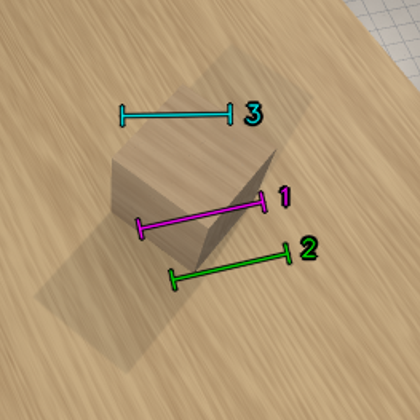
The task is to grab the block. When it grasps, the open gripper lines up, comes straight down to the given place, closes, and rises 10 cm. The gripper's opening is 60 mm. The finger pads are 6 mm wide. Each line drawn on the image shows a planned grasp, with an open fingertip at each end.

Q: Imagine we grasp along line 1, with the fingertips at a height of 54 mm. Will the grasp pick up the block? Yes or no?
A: No
